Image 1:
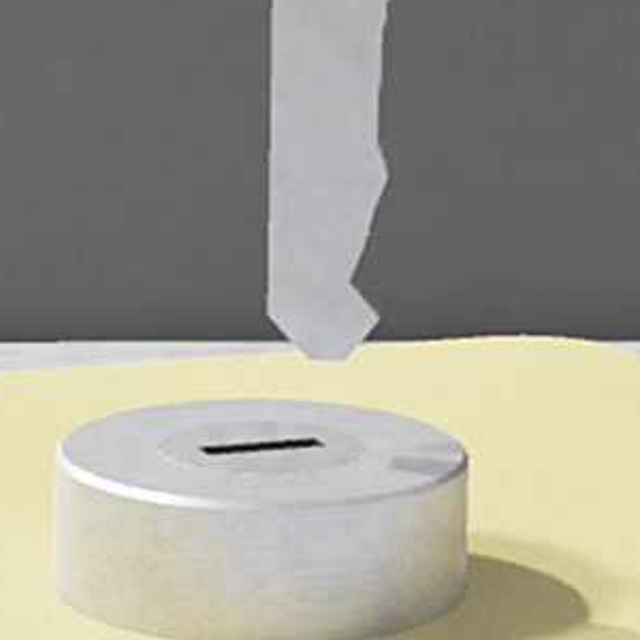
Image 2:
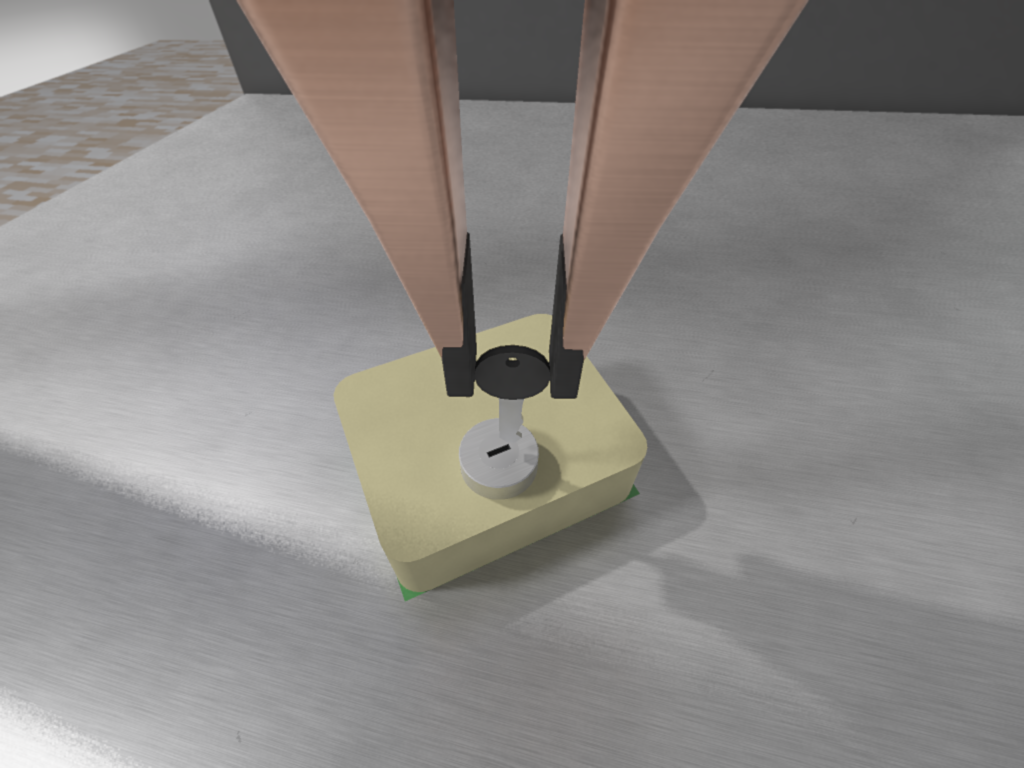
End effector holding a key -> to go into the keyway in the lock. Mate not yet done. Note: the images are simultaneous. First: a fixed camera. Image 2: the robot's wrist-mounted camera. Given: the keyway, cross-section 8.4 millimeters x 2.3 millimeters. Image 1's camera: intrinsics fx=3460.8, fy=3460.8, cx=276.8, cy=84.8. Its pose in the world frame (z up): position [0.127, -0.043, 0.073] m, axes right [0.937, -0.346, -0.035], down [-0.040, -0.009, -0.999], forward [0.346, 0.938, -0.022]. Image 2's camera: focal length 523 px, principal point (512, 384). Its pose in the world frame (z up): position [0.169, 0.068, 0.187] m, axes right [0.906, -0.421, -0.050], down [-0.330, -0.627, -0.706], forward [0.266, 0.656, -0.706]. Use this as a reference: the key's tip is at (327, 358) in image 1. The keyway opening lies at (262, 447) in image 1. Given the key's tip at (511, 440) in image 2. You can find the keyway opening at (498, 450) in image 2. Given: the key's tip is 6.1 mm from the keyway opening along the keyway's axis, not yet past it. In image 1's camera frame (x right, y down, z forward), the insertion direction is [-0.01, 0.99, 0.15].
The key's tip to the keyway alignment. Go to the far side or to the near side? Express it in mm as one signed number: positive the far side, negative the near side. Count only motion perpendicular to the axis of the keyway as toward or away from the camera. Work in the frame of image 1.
-0.2
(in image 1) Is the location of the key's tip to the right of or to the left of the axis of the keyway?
right
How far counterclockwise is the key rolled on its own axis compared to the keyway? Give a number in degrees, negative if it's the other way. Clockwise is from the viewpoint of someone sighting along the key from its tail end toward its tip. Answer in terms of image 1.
-26
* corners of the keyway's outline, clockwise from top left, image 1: (196, 447), (315, 438), (327, 446), (208, 456)
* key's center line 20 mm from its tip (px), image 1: (333, 59)
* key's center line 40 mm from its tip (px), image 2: (512, 363)
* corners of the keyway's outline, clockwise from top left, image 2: (486, 452), (508, 443), (511, 449), (488, 457)
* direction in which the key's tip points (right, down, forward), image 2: [-0.01, 0.61, 0.79]
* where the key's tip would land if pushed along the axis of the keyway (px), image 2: (511, 449)
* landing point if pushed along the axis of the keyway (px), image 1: (326, 447)
